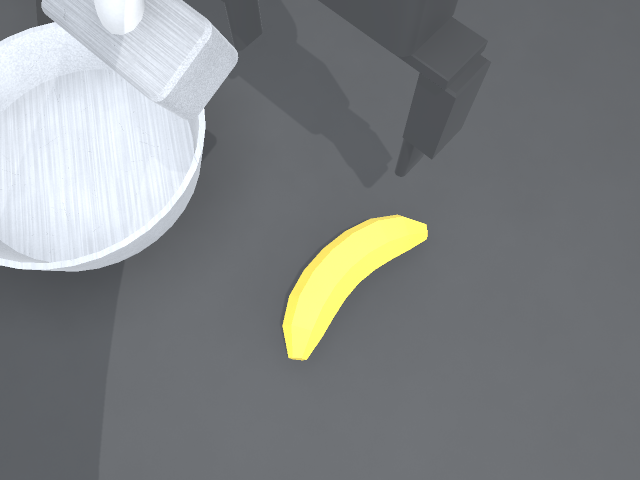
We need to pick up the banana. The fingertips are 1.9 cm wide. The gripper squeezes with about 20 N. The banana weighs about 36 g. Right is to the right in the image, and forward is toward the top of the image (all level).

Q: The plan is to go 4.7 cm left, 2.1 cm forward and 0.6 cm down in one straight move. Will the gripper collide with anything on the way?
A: No
